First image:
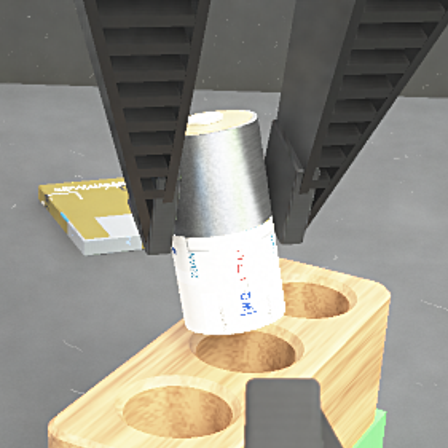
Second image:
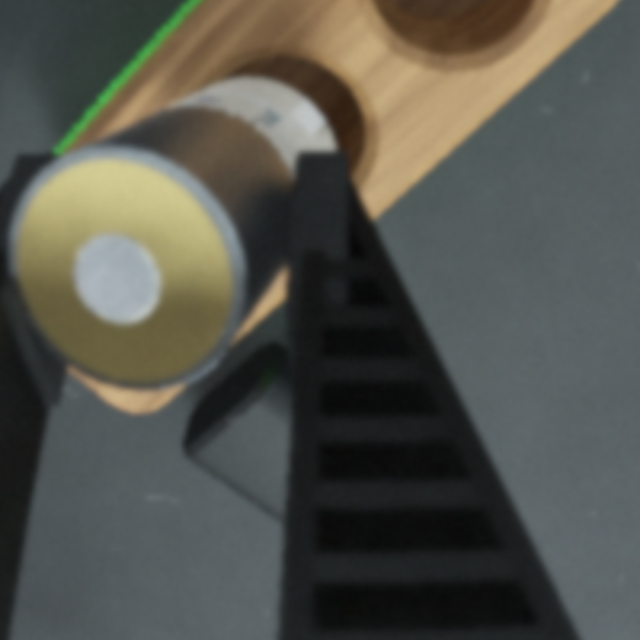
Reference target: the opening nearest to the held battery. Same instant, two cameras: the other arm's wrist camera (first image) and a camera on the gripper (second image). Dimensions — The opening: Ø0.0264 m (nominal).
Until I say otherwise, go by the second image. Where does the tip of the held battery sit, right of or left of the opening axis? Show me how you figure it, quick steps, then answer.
Leading end at (252, 163), opening at (282, 138)
Gap along the axis ≈ 8.9 mm
Pushed straight in, it lands at (258, 142)
Its miss has a component of 22.5 px left
Scale that way ≈ 6.34 px/mm
Offset = 22.5 / 6.34 = 3.5 mm
Answer: left
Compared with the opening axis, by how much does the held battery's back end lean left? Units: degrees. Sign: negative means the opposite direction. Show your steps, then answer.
Leading end at (252, 163)
50 mm back along its center line: (119, 275)
If it were straight, that would be at (200, 354)
The difference has a component of 96.0 px left
At about 9.94 px/mm, that's 96.0 / 9.94 = 9.7 mm
Its back end leans asin(9.7 / 50) = 11° that way, so its leading end points right
Answer: 11
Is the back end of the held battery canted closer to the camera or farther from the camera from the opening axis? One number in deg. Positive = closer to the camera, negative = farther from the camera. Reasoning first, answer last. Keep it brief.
Leading end at (252, 163)
50 mm back along its center line: (119, 275)
If it were straight, that would be at (200, 354)
The difference has a component of 49.7 px closer to the camera
At about 8.29 px/mm, that's 49.7 / 8.29 = 6.0 mm
Its back end leans asin(6.0 / 50) = 7° that way, so its leading end points farther from the camera
Answer: 7
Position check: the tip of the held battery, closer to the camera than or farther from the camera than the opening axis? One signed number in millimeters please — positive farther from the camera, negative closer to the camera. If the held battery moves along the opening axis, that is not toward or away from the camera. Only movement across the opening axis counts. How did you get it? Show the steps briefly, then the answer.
The second image: leading end at (252, 163), opening at (282, 138)
The first image: leading end at (235, 317), opening at (246, 345)
Let g be the gap along the axis, d the offset away from the second image's camera, and s the offset to the right in the second image
s ≈ -3.6 mm
In the second image it looks 4.5 mm out along the axis: 0.37 g + 0.93 d + 0.03 s = 4.5
In the first image it looks 7.1 mm out along the axis: 0.89 g - 0.45 d + 0.04 s = 7.1
Solving: g = 8.9 mm, d = 1.4 mm
Answer: 1.4
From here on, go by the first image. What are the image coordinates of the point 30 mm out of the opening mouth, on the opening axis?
(253, 238)
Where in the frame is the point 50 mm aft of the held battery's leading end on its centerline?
(204, 121)
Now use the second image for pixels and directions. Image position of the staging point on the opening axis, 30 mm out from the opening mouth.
(264, 223)
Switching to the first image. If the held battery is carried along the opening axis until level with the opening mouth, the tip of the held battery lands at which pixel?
(233, 347)
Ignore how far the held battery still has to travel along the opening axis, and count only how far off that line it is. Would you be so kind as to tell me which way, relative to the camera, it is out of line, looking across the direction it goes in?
Toward the camera
